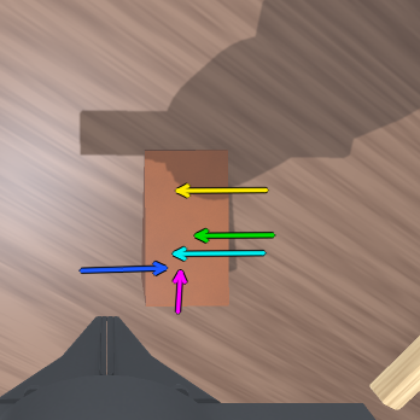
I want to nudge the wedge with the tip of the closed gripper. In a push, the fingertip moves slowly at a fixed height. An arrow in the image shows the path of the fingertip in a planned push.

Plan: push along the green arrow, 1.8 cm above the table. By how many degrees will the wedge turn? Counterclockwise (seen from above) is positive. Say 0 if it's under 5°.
11
